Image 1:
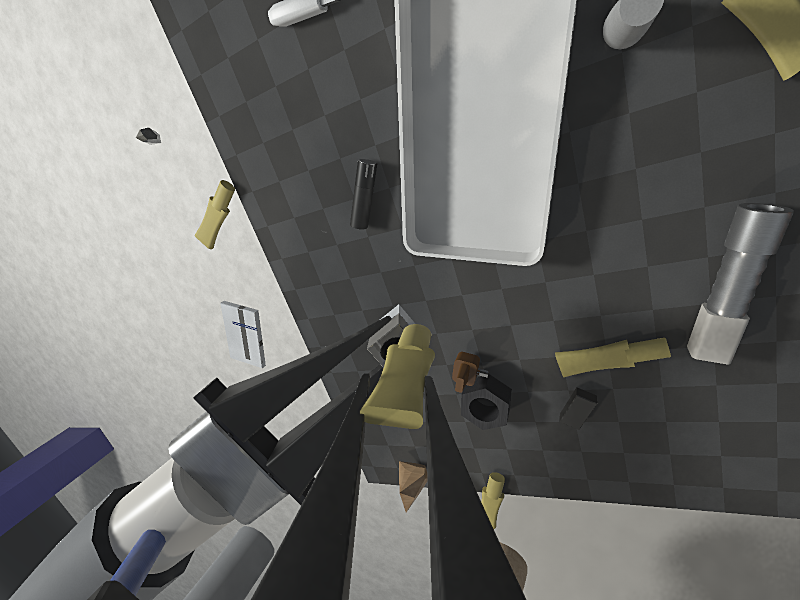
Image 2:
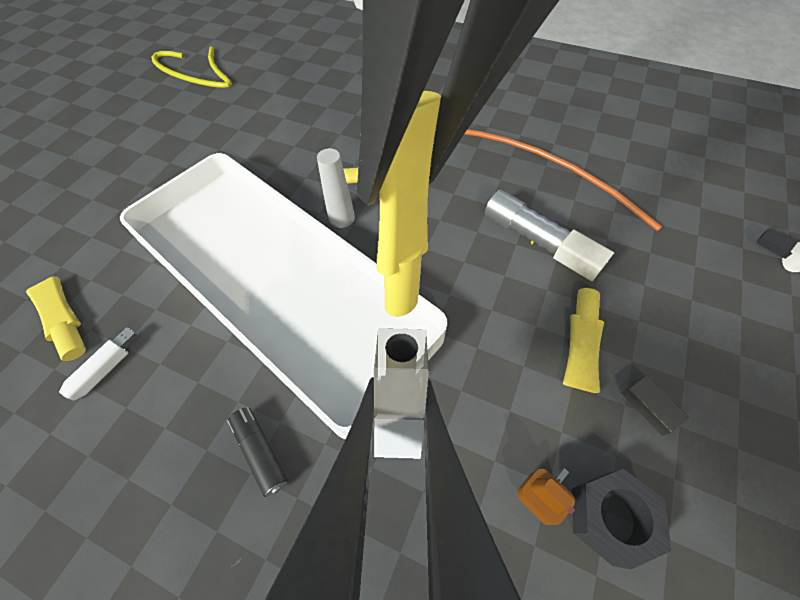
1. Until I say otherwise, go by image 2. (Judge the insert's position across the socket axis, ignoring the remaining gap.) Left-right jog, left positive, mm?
-0.6 mm

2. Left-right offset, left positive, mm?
0.6 mm

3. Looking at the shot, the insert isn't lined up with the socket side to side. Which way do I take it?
Right

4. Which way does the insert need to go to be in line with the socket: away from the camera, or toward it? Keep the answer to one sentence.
It needs to go toward the camera.

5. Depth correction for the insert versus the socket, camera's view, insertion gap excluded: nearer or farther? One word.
nearer

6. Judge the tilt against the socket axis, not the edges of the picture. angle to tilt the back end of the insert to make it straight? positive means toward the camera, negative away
-12°

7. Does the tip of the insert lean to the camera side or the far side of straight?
It leans to the far side, by 12°.

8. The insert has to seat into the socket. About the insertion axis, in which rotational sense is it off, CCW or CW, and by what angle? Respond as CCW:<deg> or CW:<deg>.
CW:42

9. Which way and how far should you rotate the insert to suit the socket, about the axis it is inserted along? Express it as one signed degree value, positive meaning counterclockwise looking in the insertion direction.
+42°

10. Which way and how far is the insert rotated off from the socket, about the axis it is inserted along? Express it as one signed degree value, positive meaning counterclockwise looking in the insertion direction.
-42°
